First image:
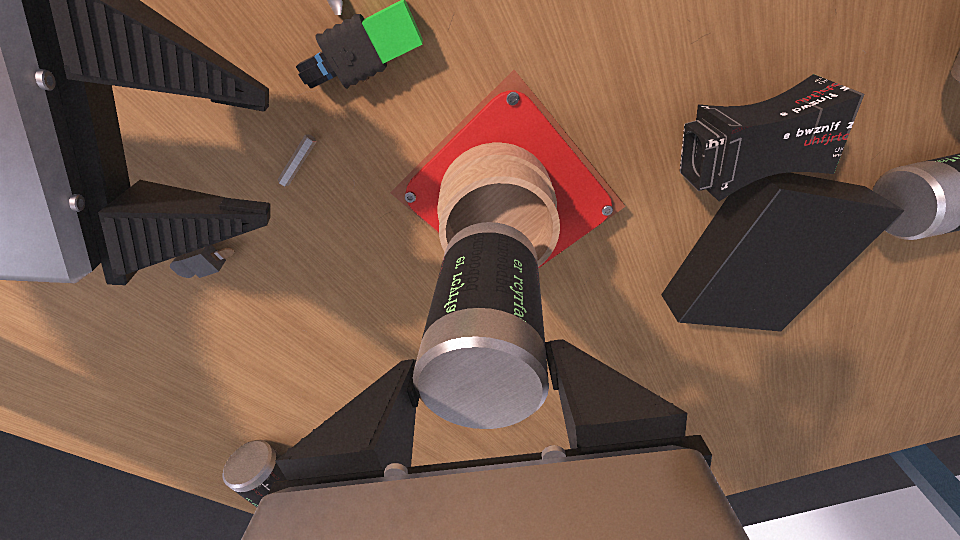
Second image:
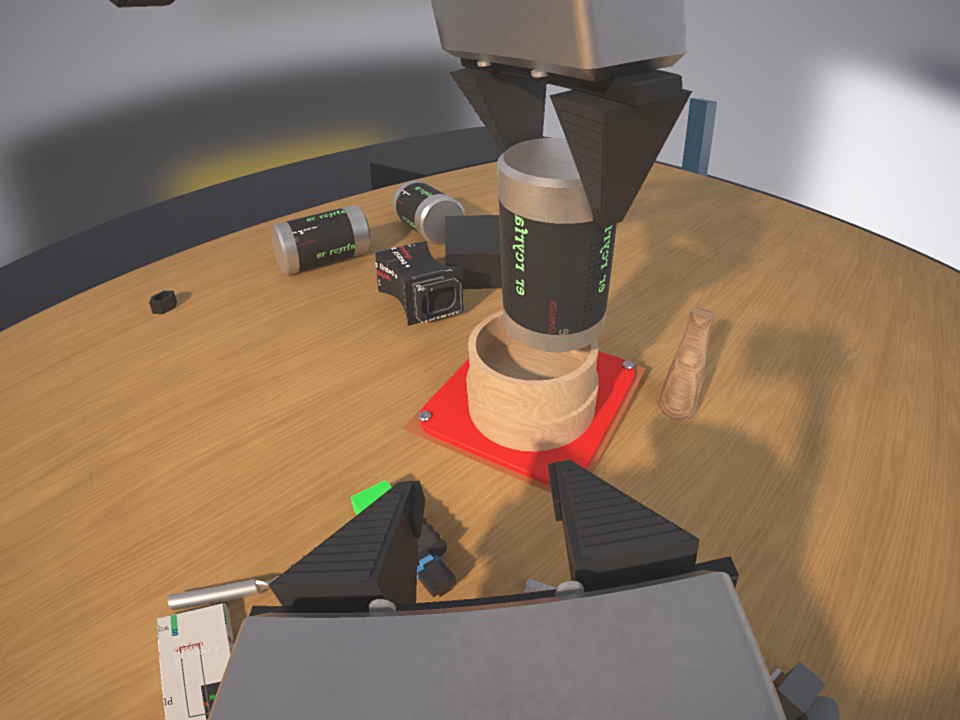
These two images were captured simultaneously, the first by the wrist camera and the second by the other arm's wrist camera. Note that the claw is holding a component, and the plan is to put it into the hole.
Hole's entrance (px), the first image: (499, 233)
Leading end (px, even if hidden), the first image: (490, 261)
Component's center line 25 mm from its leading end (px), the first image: (487, 296)
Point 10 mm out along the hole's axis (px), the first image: (500, 245)
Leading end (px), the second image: (553, 321)
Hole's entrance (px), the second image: (533, 342)
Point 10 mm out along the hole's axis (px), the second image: (533, 322)
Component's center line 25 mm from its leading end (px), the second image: (556, 270)
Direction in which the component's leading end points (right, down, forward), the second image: [0.05, 0.70, 0.71]
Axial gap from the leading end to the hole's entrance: 12.2 mm
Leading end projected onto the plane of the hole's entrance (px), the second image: (552, 344)
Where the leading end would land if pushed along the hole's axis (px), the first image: (489, 246)
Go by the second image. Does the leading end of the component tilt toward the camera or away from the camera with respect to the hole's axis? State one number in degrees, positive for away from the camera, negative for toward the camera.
5
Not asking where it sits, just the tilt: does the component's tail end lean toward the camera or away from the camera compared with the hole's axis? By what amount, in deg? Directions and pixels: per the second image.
5 degrees toward
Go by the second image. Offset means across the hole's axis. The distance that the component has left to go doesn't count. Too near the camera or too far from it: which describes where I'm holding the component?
Too near the camera.
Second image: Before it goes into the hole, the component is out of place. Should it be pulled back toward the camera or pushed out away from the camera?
Pushed out
